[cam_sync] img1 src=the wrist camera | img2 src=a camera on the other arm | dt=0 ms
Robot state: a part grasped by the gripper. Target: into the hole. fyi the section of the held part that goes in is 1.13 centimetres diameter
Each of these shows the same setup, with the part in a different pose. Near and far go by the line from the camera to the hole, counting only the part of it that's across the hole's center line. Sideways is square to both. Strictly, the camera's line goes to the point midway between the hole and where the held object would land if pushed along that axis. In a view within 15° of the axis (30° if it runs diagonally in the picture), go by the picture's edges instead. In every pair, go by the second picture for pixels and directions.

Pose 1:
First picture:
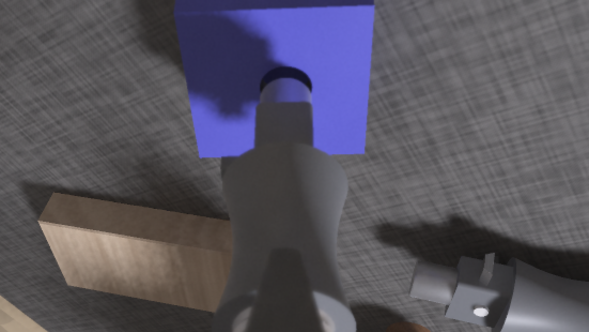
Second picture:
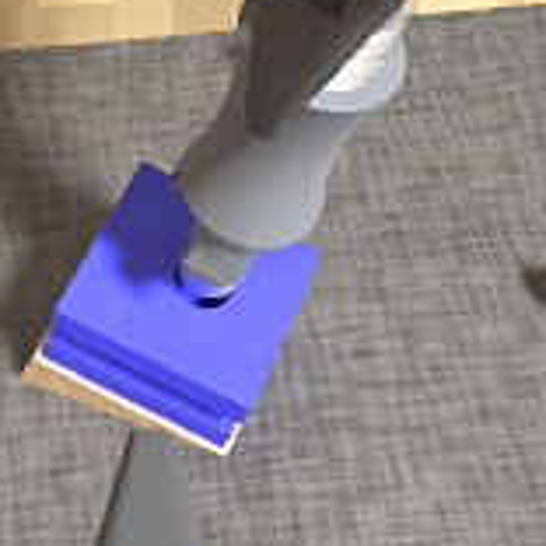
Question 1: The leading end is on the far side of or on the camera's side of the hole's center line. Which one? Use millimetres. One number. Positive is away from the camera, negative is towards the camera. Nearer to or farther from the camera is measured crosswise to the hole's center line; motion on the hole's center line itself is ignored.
0.0
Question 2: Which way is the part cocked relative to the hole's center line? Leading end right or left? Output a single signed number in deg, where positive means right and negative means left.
0
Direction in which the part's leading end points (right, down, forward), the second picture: [-0.21, 0.39, 0.90]

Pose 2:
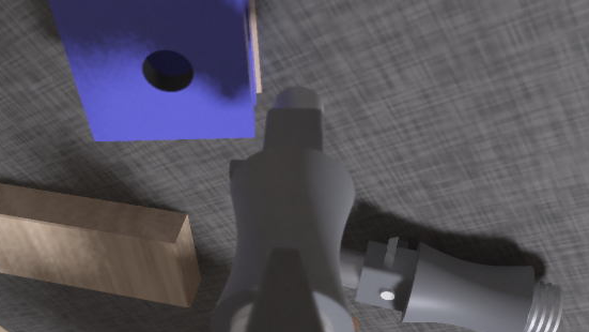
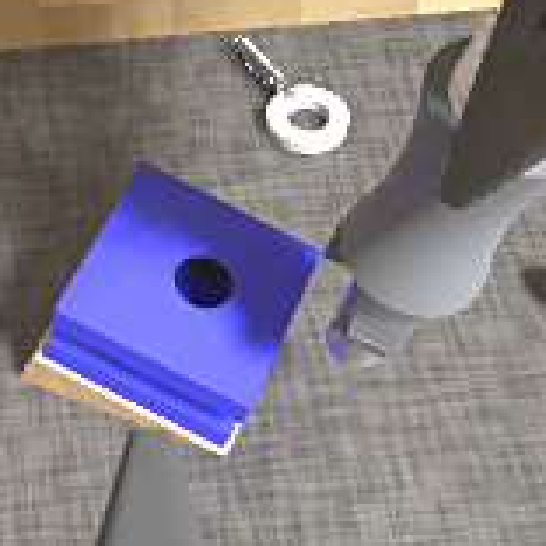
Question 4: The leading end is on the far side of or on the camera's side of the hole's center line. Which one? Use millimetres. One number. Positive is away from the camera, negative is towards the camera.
-0.1
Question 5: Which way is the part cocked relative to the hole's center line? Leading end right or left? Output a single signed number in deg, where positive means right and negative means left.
3
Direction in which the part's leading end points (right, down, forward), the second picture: [-0.18, 0.45, 0.88]

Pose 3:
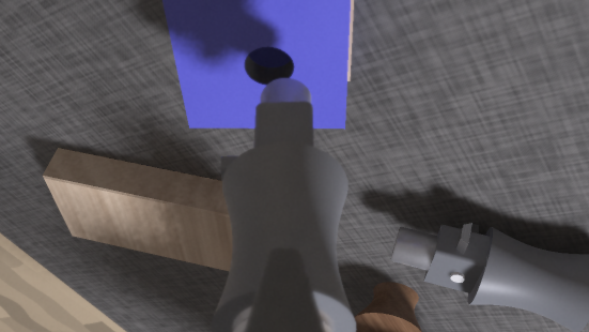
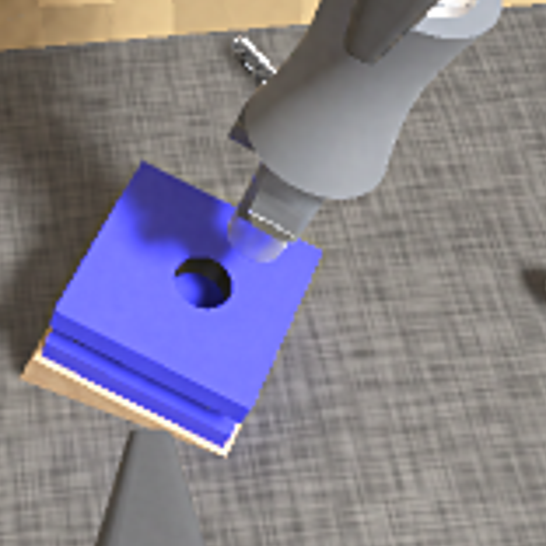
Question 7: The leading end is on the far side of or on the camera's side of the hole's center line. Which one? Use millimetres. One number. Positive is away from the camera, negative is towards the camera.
3.9
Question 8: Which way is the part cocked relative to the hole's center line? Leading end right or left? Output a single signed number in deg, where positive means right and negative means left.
-3
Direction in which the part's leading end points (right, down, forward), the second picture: [-0.28, 0.44, 0.86]

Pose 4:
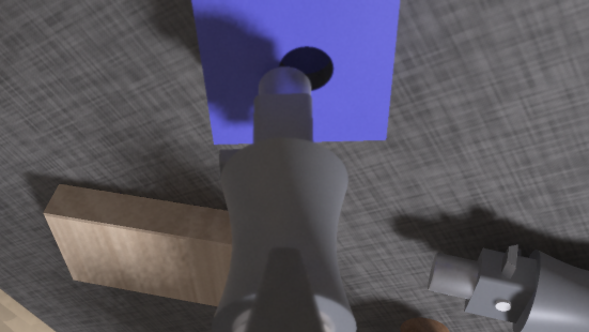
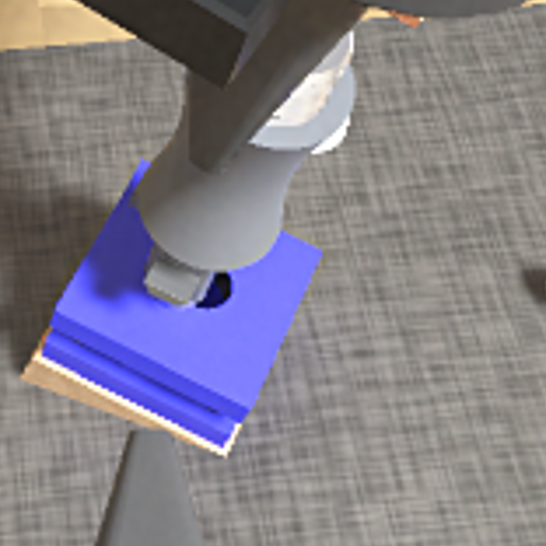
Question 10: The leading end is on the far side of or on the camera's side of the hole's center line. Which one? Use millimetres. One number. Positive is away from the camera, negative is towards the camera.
-3.7
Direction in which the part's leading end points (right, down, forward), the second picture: [-0.19, 0.35, 0.92]

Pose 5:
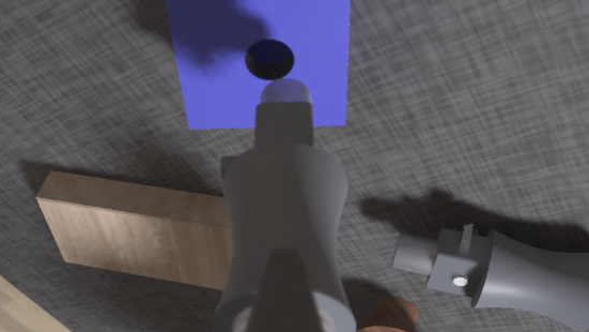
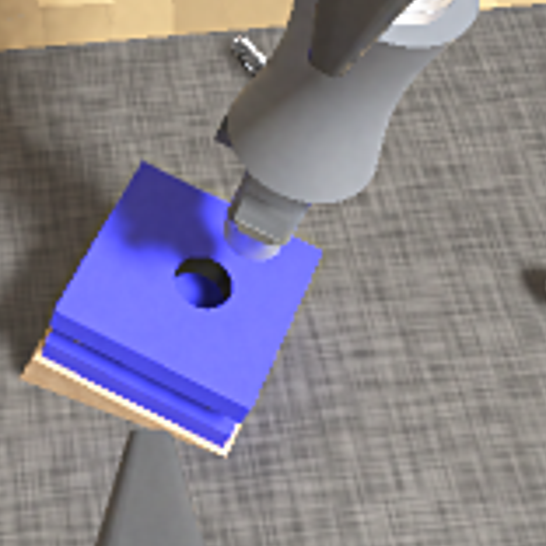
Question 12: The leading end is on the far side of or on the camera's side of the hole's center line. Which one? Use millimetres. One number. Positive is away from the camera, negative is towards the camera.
2.3
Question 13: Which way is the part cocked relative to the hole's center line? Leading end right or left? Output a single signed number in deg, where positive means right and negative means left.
0
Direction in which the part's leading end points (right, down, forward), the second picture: [-0.21, 0.39, 0.90]
